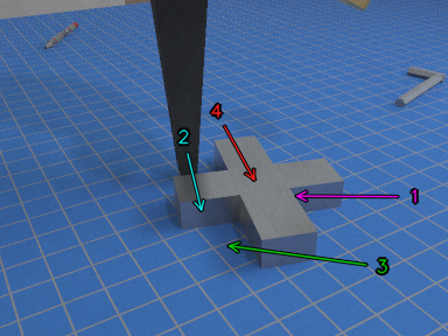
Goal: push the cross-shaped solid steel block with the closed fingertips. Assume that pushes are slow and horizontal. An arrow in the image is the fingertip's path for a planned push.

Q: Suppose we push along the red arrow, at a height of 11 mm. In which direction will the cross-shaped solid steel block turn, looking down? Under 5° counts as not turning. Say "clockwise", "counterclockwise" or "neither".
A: neither
